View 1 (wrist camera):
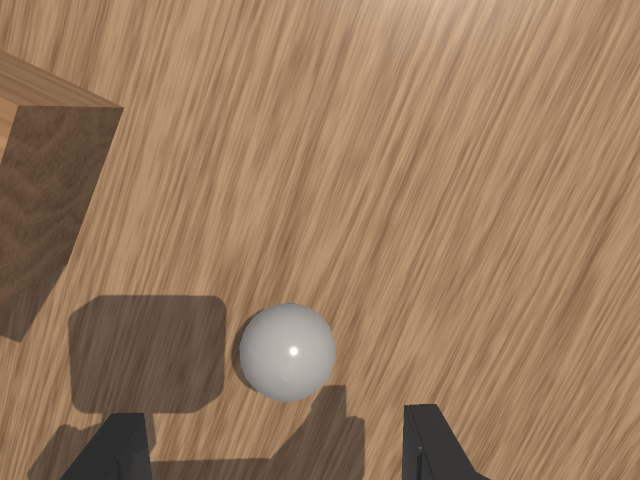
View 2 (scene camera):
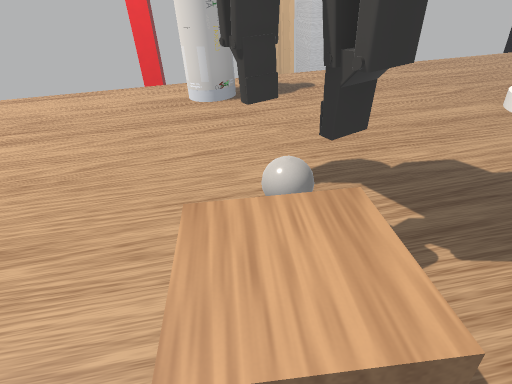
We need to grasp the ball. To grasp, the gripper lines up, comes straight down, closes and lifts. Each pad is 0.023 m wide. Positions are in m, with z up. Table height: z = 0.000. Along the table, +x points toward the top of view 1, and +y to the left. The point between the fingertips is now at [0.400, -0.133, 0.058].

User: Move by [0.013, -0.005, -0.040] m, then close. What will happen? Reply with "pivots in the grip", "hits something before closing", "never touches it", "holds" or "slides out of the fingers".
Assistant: holds

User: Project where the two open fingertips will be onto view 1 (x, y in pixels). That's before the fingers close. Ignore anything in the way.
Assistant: [200, 333] and [396, 328]
